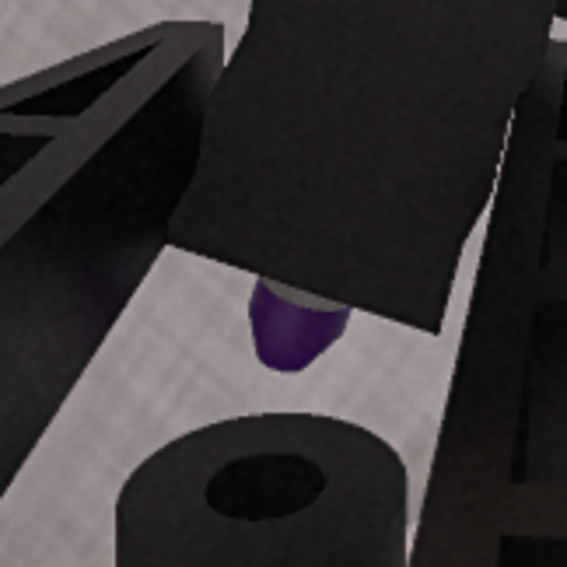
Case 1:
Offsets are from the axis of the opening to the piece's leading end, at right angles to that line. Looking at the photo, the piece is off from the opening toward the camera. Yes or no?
No
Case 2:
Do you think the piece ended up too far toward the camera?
No
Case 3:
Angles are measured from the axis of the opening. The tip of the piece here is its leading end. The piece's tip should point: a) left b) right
b
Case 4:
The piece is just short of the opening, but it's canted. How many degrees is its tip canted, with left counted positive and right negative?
+17.4°
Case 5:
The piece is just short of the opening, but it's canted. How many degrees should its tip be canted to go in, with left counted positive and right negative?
-17.4°
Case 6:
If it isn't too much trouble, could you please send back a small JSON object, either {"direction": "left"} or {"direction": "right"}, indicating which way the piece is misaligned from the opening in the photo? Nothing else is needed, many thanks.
{"direction": "right"}
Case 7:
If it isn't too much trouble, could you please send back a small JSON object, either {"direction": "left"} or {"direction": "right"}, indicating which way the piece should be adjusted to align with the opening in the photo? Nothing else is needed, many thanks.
{"direction": "left"}
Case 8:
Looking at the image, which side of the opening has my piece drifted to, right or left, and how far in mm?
Right, 0.9 mm
